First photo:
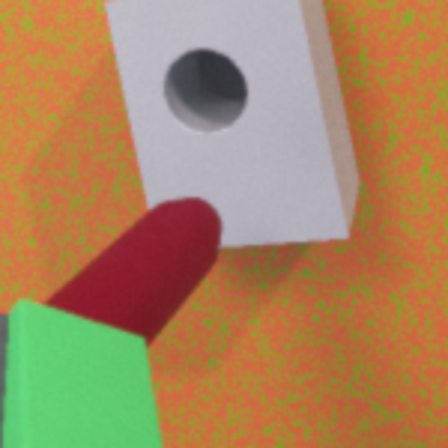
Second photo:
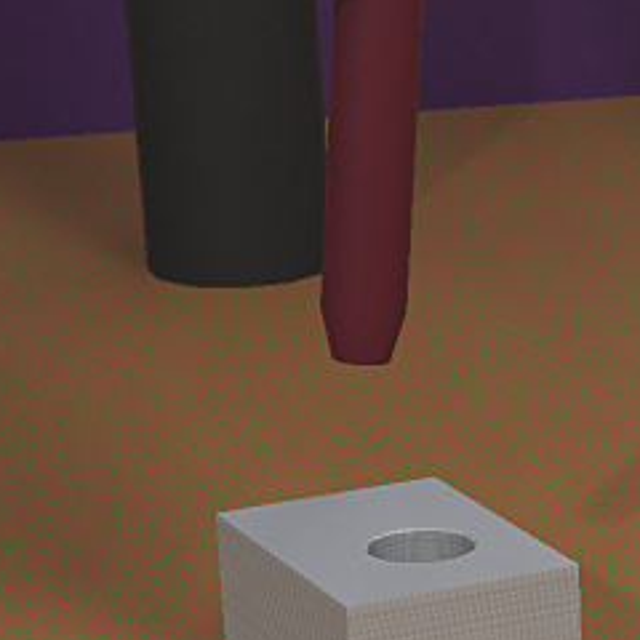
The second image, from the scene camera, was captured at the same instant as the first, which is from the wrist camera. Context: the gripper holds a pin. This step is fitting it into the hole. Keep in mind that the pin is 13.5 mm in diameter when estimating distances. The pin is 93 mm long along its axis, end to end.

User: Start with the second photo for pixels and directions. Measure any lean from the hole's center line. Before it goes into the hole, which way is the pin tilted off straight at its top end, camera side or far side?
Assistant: Far side

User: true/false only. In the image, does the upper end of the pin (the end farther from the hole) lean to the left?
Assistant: false

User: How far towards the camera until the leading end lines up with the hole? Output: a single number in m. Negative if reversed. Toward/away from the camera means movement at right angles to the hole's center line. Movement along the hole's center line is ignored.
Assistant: 0.016

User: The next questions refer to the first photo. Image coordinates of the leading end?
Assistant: [196, 222]

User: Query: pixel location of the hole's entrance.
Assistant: [204, 91]

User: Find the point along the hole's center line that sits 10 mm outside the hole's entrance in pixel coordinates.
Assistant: [192, 102]

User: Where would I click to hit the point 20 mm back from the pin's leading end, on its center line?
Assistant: [151, 269]

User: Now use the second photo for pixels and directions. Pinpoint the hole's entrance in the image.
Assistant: [421, 545]

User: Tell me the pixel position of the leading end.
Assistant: [361, 359]

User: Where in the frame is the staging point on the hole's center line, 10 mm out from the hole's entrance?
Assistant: [417, 483]

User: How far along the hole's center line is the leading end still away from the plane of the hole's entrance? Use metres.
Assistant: 0.026 m

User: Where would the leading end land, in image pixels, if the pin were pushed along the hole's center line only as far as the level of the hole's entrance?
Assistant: [369, 515]

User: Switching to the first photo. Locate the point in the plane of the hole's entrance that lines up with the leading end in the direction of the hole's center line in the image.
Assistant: [227, 178]

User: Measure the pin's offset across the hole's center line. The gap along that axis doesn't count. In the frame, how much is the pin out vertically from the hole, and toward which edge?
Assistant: 17 mm, toward the bottom edge

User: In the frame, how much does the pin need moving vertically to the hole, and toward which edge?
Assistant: 17 mm, toward the top edge
